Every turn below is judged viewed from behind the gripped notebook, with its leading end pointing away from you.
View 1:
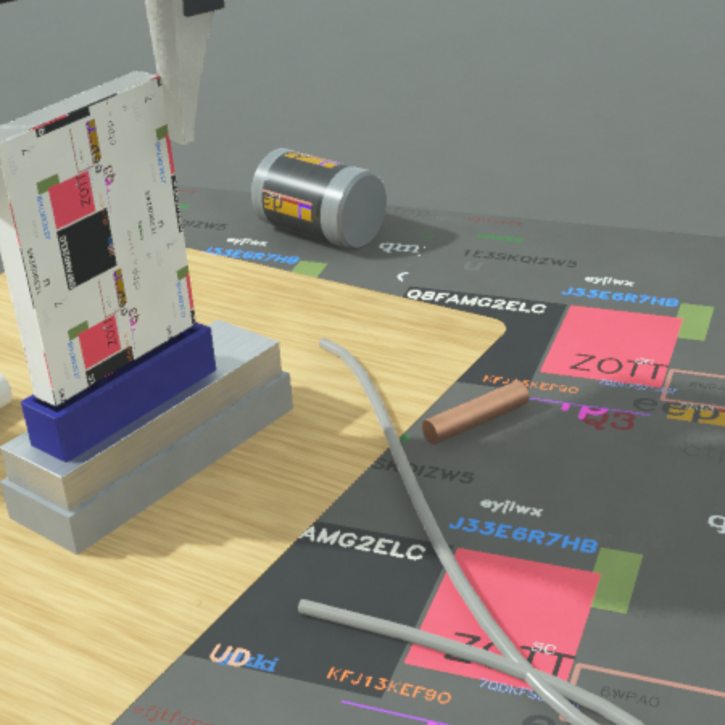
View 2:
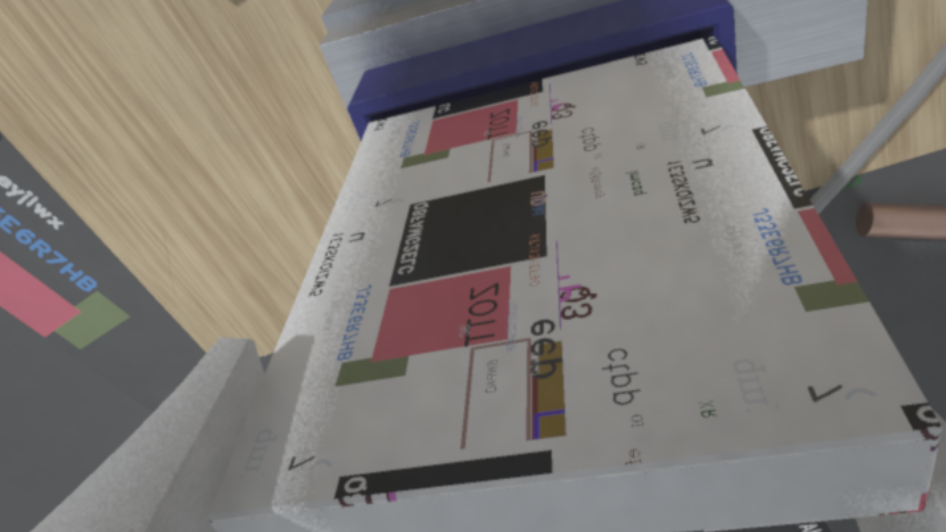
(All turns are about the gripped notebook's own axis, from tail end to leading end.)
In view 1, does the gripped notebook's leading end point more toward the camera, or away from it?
away
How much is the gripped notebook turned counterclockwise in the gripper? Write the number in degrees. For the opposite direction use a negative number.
15.1
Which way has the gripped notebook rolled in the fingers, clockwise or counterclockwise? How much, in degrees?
counterclockwise, 15.1 degrees
